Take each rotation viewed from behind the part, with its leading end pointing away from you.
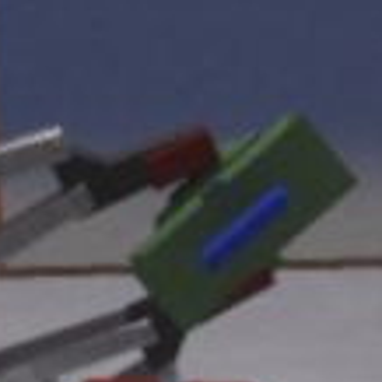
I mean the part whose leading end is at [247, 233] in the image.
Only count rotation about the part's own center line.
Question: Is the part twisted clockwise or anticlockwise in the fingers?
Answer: Clockwise
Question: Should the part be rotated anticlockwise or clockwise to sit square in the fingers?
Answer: Anticlockwise
